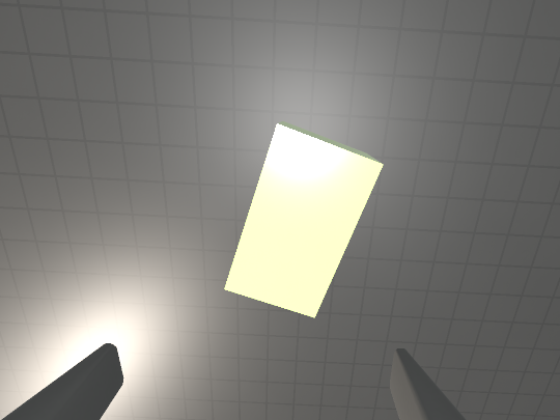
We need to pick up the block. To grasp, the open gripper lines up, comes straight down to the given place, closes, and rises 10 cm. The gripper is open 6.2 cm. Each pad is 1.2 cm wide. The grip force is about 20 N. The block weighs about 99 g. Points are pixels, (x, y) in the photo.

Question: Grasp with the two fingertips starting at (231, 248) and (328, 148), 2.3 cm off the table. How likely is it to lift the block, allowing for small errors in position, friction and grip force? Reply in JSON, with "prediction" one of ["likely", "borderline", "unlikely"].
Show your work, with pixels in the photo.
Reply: Way in: a finger hits the block at (323, 143).
Answer: {"prediction": "unlikely"}
